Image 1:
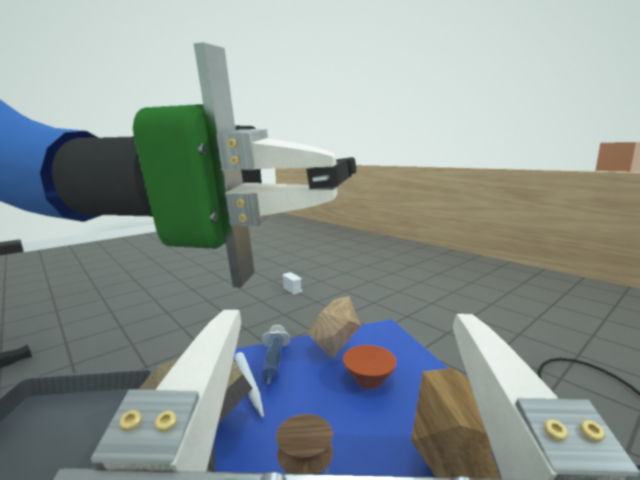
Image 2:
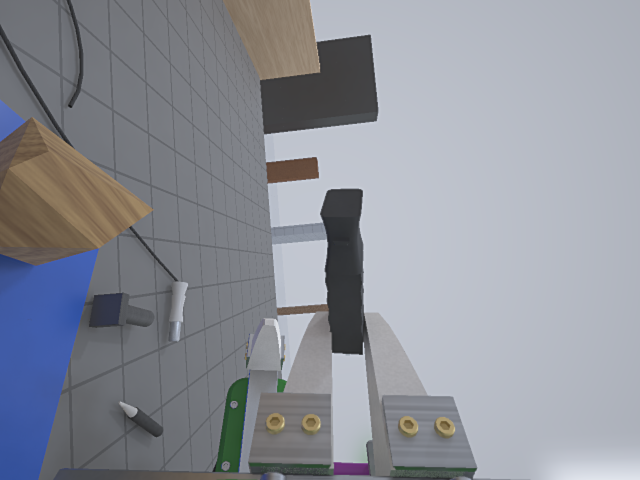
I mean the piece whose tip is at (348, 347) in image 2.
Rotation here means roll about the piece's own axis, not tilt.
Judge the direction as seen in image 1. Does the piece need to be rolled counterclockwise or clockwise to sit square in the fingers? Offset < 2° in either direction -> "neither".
clockwise

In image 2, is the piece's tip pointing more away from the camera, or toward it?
away

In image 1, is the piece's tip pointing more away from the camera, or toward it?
toward
